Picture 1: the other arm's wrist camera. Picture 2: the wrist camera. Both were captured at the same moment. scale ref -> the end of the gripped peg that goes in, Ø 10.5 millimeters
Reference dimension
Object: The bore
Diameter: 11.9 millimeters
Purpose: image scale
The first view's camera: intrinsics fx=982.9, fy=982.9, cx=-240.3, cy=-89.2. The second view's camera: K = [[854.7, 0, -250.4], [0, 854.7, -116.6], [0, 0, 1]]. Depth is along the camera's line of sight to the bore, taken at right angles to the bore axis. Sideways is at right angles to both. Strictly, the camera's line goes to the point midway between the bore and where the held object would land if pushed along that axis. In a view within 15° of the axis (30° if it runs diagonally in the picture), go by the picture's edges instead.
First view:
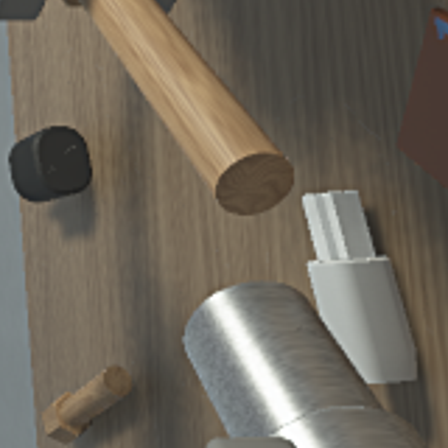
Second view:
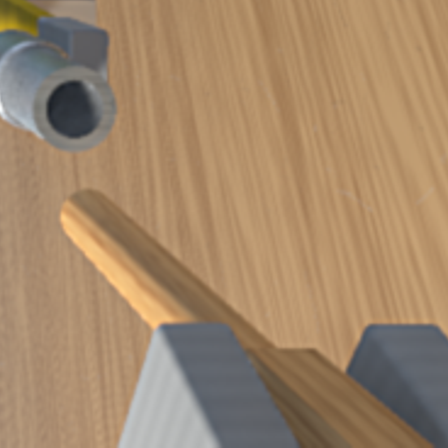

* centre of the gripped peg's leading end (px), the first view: [254, 184]
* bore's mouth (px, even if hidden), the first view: [248, 330]
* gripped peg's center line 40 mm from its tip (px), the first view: [134, 25]
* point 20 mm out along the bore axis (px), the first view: [186, 226]
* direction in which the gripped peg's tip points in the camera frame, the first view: [0.05, 0.42, -0.91]
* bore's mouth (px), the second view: [74, 109]
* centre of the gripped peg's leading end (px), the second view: [87, 215]
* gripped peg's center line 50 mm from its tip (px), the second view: [240, 366]
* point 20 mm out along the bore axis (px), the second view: [122, 138]
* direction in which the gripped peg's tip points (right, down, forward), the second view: [-0.01, -0.02, 1.00]
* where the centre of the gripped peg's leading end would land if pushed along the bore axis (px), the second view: [73, 203]
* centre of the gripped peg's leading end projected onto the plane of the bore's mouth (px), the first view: [279, 218]
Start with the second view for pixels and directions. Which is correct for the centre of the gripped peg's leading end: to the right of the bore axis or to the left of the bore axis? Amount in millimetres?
left, 0.2 mm
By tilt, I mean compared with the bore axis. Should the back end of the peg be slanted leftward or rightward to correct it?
It should be slanted rightward.
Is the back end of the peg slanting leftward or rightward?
It slants leftward.
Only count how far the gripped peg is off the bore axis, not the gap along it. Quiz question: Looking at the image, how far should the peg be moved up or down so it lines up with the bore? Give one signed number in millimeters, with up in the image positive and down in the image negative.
+18.8 mm
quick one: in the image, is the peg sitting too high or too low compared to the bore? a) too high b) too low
b
